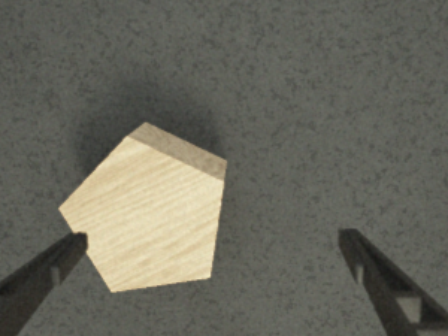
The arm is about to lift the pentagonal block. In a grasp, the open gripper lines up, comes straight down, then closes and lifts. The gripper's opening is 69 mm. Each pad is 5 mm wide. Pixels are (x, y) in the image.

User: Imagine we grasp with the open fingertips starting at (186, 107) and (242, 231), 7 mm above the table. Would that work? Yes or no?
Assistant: No
